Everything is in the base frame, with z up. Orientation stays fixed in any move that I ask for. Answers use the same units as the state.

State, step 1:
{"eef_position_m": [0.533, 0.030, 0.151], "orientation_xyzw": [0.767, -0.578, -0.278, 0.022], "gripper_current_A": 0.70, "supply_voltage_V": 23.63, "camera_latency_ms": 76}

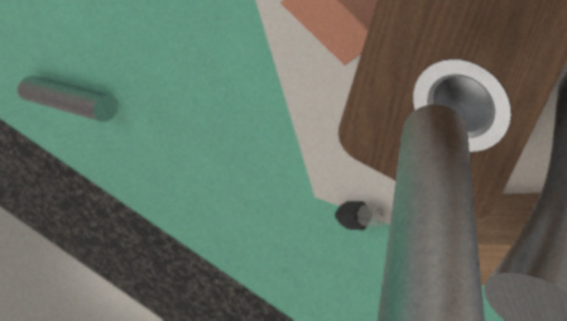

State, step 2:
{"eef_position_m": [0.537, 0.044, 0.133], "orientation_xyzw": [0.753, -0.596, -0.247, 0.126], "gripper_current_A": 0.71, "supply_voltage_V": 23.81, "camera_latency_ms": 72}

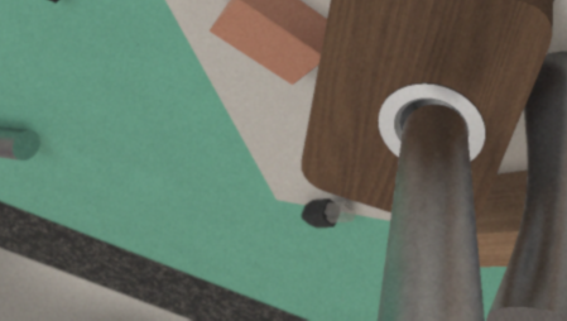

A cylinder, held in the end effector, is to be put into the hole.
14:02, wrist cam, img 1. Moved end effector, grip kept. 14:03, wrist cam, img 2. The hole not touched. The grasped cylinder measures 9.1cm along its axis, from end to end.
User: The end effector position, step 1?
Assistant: [0.533, 0.030, 0.151]

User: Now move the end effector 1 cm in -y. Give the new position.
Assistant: [0.537, 0.034, 0.133]
